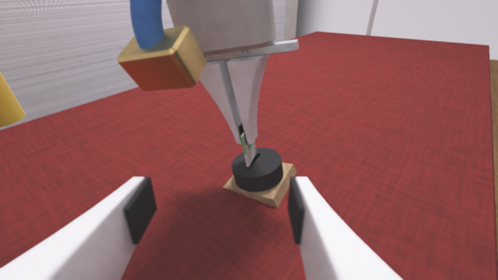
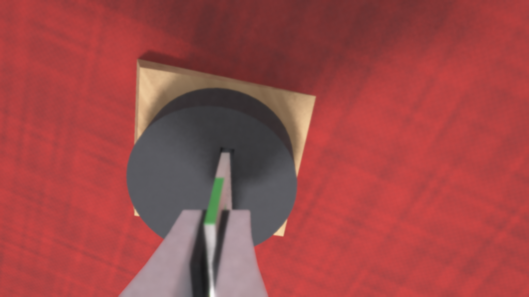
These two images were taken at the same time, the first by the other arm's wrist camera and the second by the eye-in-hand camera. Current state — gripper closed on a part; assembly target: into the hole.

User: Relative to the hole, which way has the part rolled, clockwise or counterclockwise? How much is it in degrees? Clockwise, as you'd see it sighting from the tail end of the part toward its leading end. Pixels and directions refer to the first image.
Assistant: 10° counterclockwise

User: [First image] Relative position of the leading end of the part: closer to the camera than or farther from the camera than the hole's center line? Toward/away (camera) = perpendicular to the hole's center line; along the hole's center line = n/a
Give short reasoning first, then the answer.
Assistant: The first image: leading end at [251, 159], hole at [253, 160]
The second image: leading end at [227, 191], hole at [221, 188]
Let g be the gap along the axis, d the offset away from the first image's camera, and s the offset to the right in the first image
s ≈ -1.5 mm
In the first image it looks 1.4 mm out along the axis: 0.83 g + 0.55 d = 1.4
In the second image it looks 1.7 mm across the axis (right is positive): 0.59 d - 0.8 s = 1.7
Solving: g = 1.1 mm, d = 0.8 mm
Final answer: farther

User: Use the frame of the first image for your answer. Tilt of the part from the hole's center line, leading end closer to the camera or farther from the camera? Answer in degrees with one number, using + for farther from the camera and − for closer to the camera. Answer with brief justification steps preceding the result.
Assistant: If it were straight, the part would be seen about 57° from end-on
It's seen about 57° from end-on
Its tail end leans 57 - 57 = 0°
Final answer: 0
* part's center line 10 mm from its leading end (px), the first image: [250, 150]
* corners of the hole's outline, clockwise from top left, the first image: [257, 153], [261, 153], [249, 168], [245, 168]
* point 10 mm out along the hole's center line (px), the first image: [251, 151]
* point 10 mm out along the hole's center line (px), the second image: [217, 208]
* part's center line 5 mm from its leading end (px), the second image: [225, 200]
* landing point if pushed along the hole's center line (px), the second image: [227, 189]
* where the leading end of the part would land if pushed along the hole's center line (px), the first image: [252, 160]
